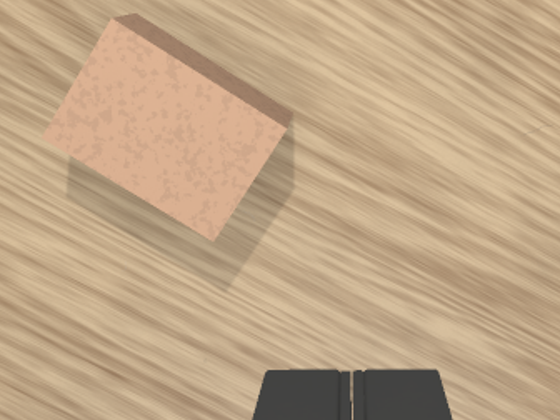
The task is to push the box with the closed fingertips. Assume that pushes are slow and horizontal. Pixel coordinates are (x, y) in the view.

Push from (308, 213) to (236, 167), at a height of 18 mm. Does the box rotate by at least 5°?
No
